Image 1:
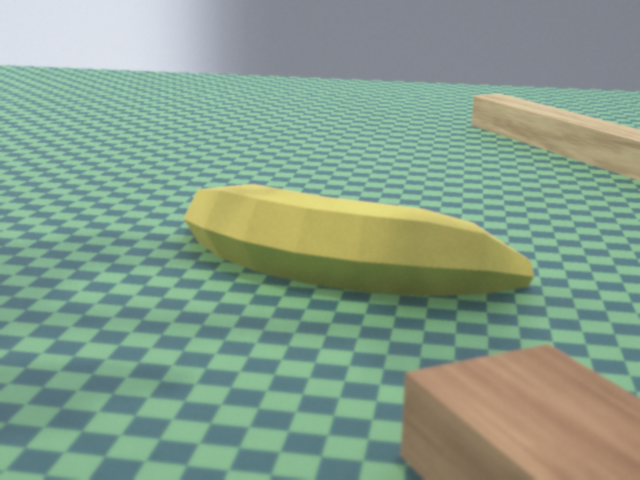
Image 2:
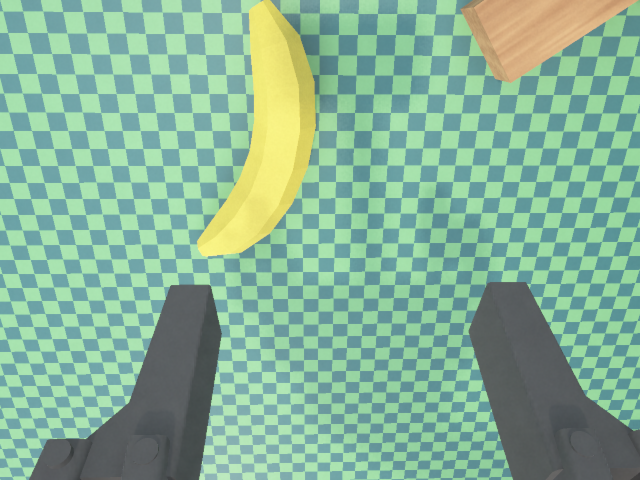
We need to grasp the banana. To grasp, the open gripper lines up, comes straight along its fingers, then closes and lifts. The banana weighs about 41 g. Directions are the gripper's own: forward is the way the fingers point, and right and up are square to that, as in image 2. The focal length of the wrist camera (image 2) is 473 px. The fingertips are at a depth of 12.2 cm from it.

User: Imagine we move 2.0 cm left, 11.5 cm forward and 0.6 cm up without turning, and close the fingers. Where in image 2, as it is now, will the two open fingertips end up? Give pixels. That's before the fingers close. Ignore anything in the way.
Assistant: (203, 83) and (362, 84)

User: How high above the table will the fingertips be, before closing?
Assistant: 1.0 cm

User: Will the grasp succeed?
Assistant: Yes
